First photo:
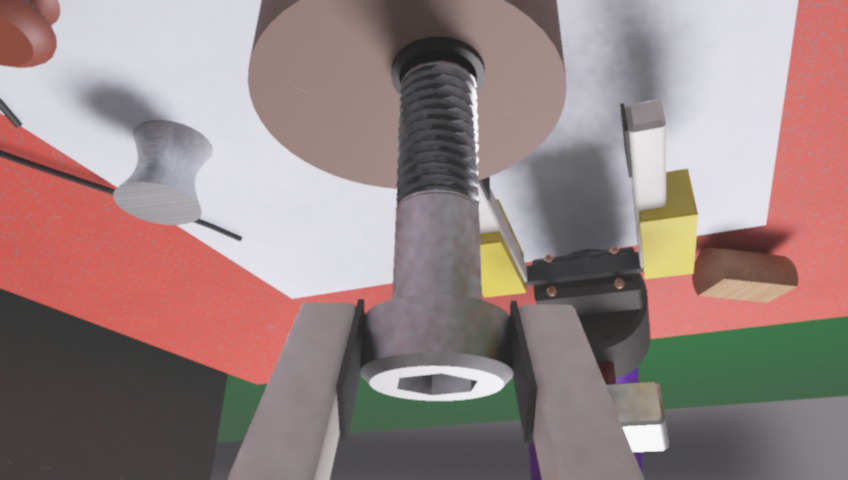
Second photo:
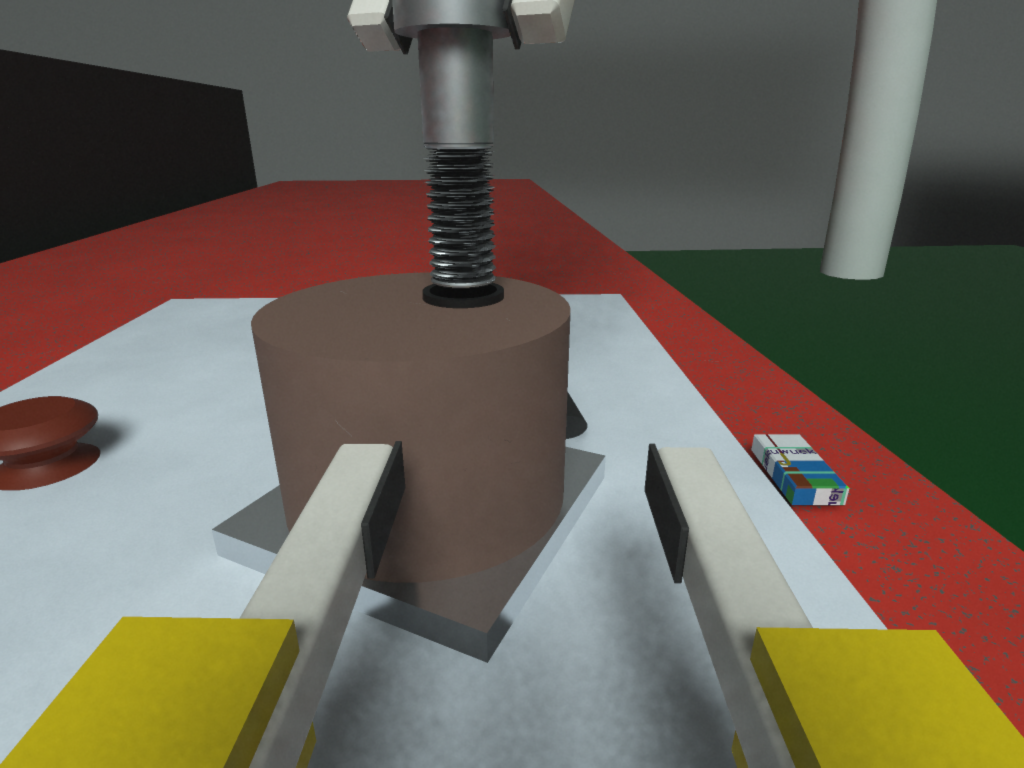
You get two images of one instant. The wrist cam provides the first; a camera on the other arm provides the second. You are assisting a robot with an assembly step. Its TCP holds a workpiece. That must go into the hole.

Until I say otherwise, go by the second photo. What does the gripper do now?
It's lined up and straight, so slide it straight in.
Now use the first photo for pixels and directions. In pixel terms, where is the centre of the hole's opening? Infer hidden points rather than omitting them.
(437, 78)
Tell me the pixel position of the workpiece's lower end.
(438, 85)
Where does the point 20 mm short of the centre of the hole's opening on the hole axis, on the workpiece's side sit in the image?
(437, 140)
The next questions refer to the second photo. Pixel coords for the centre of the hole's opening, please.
(463, 289)
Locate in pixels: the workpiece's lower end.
(463, 281)
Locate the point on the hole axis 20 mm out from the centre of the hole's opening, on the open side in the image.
(461, 221)
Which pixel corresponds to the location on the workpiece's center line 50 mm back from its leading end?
(457, 97)
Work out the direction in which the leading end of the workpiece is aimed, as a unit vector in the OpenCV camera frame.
[0.00, 0.92, 0.39]
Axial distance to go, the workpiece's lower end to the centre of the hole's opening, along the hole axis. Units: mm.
2.5 mm
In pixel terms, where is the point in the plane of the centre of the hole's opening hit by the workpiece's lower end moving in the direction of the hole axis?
(463, 289)
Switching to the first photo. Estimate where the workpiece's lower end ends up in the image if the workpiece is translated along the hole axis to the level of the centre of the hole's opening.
(438, 78)
